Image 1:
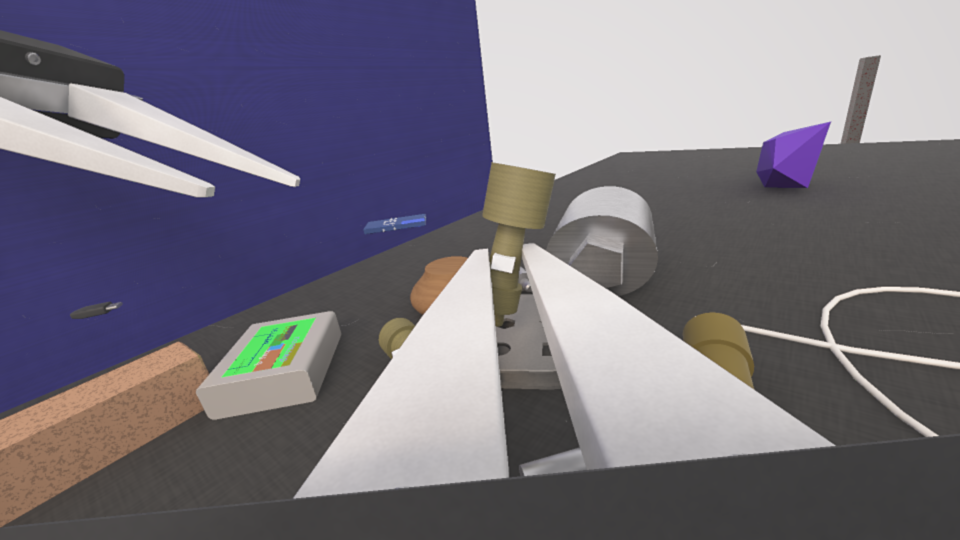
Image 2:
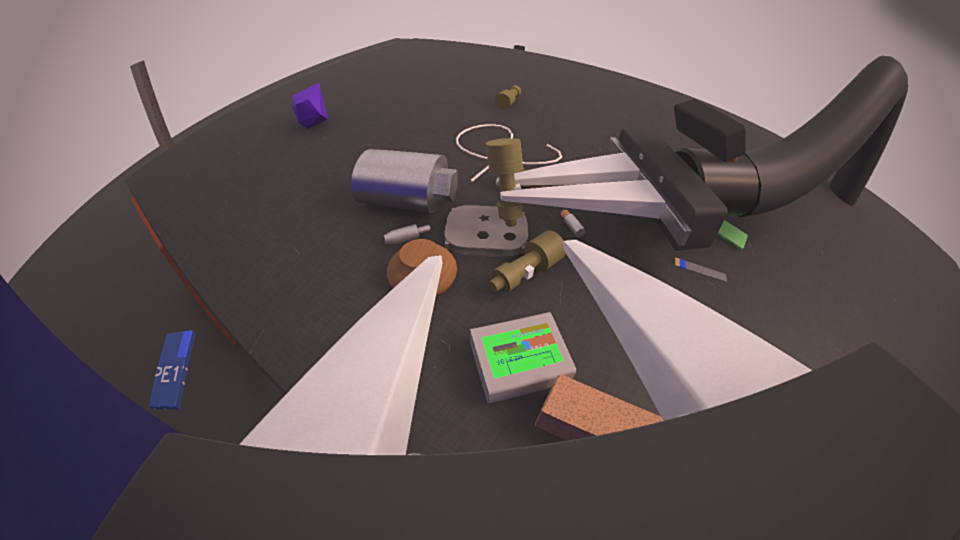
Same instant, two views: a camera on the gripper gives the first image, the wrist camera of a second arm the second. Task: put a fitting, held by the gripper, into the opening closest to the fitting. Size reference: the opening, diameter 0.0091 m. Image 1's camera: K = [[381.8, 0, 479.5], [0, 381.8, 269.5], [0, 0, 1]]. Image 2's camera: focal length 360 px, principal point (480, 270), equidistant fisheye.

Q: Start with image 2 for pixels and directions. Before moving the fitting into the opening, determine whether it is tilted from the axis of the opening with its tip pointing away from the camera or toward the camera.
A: Toward

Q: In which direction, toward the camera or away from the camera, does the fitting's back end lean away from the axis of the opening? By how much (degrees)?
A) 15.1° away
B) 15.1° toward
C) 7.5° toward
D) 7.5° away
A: A

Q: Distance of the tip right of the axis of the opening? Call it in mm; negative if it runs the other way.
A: 0.2

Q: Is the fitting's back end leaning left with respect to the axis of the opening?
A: Yes

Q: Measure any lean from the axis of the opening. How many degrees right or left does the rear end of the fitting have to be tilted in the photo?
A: 9.7° right.

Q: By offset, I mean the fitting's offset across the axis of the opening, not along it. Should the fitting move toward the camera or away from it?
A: away

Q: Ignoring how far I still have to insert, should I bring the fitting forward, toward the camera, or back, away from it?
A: I should bring it back.
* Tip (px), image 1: (492, 322)
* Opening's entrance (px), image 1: (499, 348)
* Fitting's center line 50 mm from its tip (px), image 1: (516, 204)
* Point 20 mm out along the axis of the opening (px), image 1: (494, 308)
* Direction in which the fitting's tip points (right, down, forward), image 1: [-0.17, 0.94, 0.28]
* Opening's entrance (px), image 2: (509, 236)
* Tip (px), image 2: (511, 224)
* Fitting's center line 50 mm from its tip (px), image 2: (505, 160)
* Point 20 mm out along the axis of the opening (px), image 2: (511, 216)
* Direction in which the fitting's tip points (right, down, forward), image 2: [0.12, 0.85, 0.51]
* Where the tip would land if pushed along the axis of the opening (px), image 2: (510, 237)
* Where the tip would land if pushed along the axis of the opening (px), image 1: (496, 349)

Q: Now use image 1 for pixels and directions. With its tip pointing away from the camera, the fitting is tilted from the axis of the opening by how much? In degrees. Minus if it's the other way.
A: -5.6

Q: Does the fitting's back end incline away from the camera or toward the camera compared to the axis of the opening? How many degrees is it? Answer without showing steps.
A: Away, 5.6°
